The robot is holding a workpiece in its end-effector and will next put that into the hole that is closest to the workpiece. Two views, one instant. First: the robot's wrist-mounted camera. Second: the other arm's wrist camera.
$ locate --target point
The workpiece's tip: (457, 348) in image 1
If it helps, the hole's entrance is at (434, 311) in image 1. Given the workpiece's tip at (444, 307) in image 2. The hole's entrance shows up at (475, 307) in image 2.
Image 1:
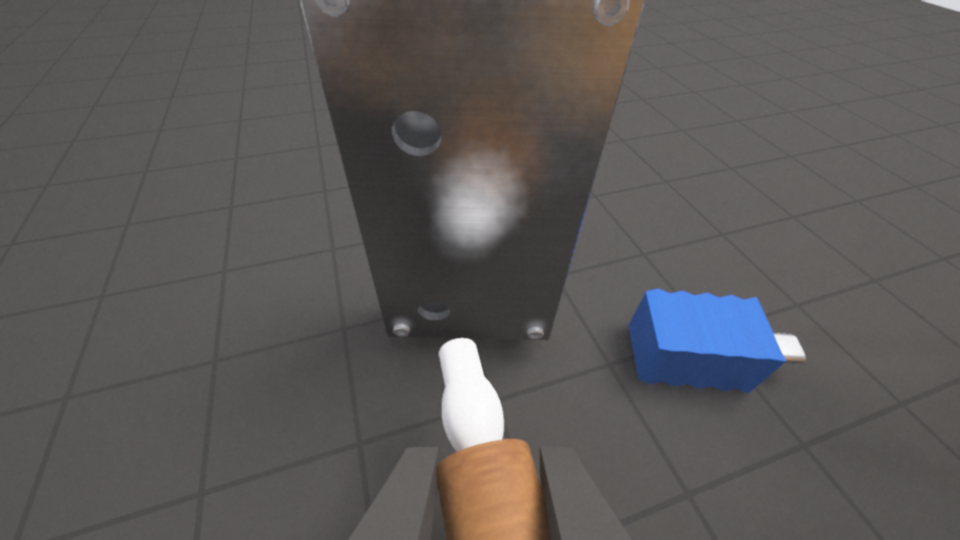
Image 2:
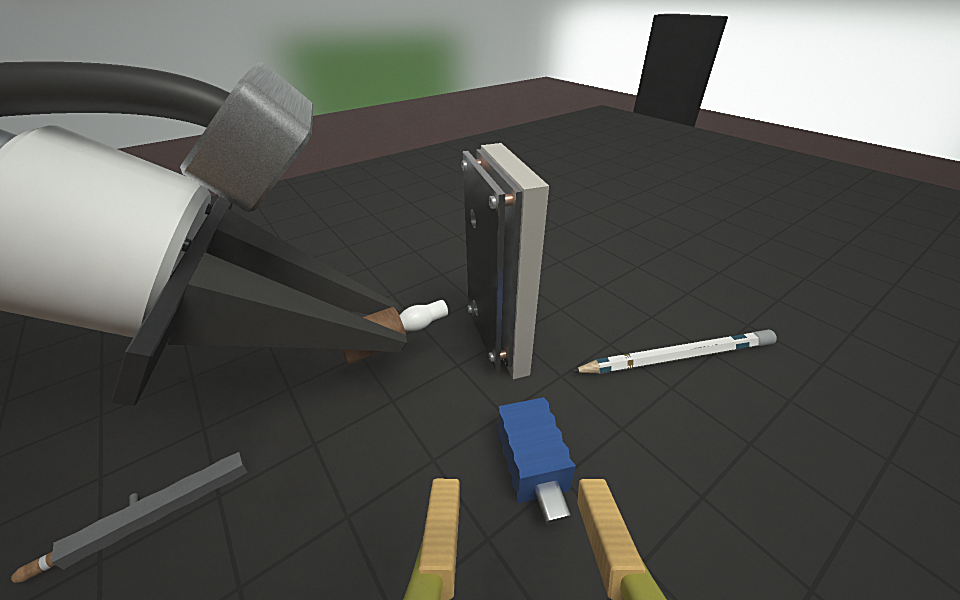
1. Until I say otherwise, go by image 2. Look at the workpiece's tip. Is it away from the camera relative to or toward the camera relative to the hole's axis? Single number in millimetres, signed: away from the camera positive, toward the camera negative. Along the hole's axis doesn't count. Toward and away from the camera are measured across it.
-14.1

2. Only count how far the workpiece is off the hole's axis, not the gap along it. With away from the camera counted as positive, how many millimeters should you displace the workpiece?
14.1 mm

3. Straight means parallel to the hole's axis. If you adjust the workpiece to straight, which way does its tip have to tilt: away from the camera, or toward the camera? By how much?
Toward the camera, 11 degrees

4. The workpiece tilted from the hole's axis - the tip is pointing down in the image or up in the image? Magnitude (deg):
Up, 9°

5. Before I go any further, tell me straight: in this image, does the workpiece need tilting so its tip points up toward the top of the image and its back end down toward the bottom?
No

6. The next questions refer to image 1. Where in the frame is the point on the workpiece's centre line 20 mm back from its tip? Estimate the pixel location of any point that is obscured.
(474, 425)

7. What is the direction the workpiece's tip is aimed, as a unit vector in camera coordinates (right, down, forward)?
[-0.23, -0.72, 0.65]

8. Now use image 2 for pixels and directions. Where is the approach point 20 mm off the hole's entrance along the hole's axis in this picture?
(443, 314)

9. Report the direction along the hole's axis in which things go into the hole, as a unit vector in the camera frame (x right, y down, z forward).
[0.95, -0.19, 0.22]

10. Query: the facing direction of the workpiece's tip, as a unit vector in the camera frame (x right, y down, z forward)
[0.86, -0.33, 0.40]

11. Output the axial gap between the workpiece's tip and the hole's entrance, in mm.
20.4 mm

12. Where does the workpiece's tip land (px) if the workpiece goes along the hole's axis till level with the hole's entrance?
(479, 300)

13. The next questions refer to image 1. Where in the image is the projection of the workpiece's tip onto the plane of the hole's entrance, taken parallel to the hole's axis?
(460, 287)

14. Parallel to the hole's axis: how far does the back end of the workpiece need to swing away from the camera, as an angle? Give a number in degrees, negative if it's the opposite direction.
+2

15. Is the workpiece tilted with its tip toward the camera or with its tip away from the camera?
It's tilted 2° with its tip away from the camera.
